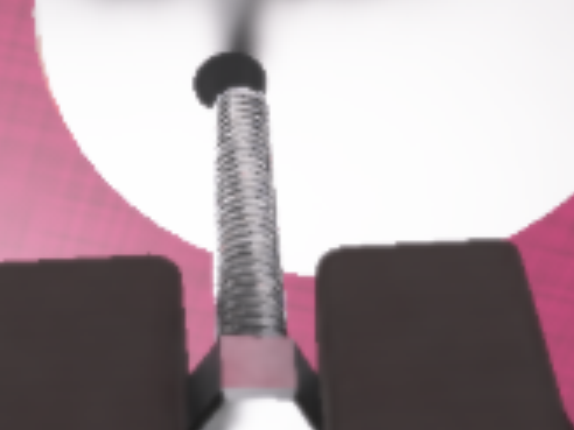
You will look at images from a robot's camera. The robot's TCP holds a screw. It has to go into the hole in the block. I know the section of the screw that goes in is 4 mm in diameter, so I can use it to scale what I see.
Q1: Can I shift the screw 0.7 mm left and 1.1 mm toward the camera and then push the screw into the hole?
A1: Yes. It's already straight, so go ahead.

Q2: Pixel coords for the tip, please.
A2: x=241, y=110

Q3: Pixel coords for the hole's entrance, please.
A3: x=230, y=84

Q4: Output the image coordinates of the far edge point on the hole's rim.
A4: x=231, y=115

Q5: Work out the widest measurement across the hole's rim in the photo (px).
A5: 76 px

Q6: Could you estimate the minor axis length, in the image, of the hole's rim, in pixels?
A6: 64 px

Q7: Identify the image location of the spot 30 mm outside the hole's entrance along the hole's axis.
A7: x=242, y=426

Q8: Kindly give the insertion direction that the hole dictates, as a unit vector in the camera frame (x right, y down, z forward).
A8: [-0.03, -0.41, 0.91]

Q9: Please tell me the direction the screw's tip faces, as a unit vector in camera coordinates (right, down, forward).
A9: [-0.03, -0.41, 0.91]

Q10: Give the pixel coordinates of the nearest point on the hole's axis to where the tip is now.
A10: x=230, y=97

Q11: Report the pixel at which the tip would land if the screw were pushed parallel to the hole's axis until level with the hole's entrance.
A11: x=240, y=97
